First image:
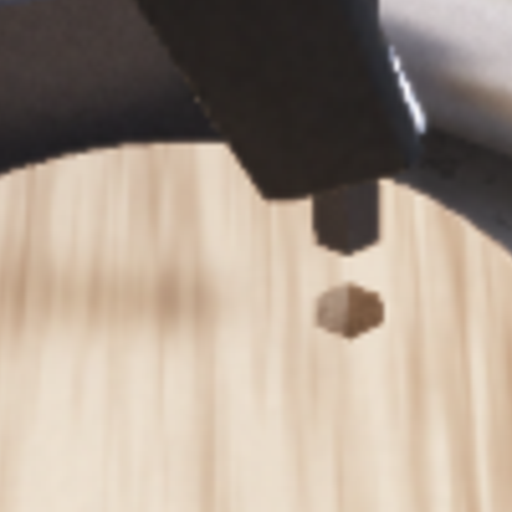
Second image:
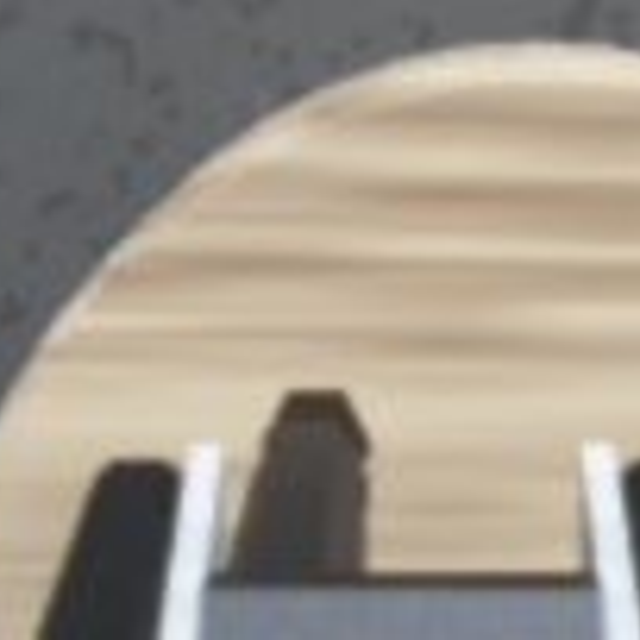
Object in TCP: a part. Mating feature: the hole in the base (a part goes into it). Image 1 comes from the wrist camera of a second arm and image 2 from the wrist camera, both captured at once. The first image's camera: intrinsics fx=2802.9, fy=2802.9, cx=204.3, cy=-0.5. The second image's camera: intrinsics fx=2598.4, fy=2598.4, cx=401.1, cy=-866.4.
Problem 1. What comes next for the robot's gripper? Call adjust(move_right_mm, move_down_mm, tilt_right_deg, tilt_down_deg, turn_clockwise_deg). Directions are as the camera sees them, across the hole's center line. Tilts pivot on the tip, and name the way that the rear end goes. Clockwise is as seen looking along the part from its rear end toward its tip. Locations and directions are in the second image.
adjust(0.0, 0.1, 0, 0, 0)
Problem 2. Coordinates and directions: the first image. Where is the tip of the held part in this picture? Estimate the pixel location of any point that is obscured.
(347, 232)
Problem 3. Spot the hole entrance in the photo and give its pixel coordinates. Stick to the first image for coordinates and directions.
(349, 310)
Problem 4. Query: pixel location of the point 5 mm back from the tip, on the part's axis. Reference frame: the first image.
(346, 196)
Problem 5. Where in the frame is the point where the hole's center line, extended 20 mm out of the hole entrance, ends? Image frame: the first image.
(344, 169)
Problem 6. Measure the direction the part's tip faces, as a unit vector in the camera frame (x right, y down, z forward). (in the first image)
[0.06, 0.75, 0.66]
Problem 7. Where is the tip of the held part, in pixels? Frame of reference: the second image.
(309, 478)
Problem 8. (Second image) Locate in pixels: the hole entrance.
(315, 446)
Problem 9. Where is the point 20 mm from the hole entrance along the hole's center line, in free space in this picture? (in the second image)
(304, 508)
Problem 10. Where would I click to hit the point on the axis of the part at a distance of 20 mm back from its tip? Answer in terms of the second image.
(298, 548)
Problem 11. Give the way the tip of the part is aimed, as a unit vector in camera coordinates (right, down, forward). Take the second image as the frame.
[0.00, 0.30, 0.95]
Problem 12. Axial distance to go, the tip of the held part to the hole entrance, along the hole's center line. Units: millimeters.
11.3 mm
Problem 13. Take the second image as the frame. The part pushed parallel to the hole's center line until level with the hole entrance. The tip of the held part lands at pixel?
(315, 445)
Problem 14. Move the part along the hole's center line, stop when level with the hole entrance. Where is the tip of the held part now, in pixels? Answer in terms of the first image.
(350, 310)
